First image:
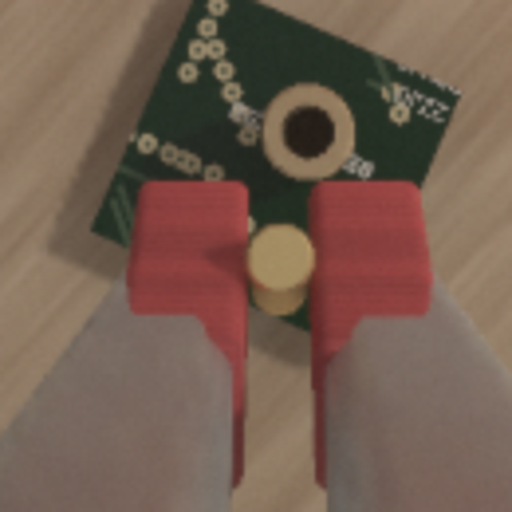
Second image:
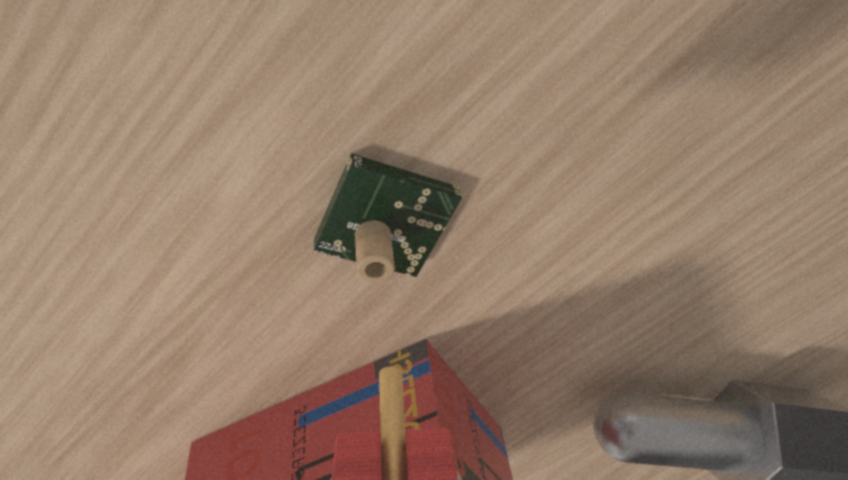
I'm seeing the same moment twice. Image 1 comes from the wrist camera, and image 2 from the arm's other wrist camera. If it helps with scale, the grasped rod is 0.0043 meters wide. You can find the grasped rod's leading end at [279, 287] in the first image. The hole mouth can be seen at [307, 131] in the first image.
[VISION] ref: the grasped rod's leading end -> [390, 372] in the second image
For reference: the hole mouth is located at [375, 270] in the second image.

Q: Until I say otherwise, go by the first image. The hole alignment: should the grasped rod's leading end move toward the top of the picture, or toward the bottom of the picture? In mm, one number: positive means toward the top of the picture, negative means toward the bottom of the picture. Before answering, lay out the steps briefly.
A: Tip at [279, 287], hole at [307, 131]
Gap along the axis ≈ 42.3 mm
Pushed straight in, it lands at [297, 263]
Its miss has a component of 131.8 px toward the bottom of the picture
Scale that way ≈ 10.39 px/mm
Offset = 131.8 / 10.39 = 12.7 mm
=> 12.7
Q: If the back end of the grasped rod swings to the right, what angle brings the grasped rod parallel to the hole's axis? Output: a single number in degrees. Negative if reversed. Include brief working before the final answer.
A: Tip at [279, 287]
30 mm back along its center line: [279, 260]
If it were straight, that would be at [259, 313]
The difference has a component of 19.8 px to the right
At about 15.87 px/mm, that's 19.8 / 15.87 = 1.2 mm
Its back end leans asin(1.2 / 30) = 2° that way, so its tip points to the left
=> -2
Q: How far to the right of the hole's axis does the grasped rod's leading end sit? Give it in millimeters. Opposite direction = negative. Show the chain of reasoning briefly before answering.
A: Tip at [279, 287], hole at [307, 131]
Gap along the axis ≈ 42.3 mm
Pushed straight in, it lands at [297, 263]
Its miss has a component of 10.6 px to the left
Scale that way ≈ 10.15 px/mm
Offset = 10.6 / 10.15 = 1.0 mm
=> -1.0
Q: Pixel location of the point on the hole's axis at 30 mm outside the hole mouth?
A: [297, 124]
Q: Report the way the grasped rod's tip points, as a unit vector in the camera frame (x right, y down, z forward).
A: [0.01, 0.30, 0.95]
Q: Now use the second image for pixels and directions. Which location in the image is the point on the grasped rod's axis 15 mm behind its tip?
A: [393, 446]
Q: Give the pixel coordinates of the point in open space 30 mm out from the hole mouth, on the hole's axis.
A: [383, 364]
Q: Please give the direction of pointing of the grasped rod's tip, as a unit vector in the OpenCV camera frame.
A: [-0.07, -0.72, 0.69]
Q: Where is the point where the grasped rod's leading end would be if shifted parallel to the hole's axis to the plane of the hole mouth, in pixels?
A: [377, 230]
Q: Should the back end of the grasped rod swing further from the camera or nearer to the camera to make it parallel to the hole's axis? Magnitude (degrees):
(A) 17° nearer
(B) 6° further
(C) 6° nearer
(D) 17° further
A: C
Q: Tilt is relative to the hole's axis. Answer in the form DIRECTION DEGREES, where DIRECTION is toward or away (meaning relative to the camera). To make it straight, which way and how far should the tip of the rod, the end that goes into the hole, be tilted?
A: away 6
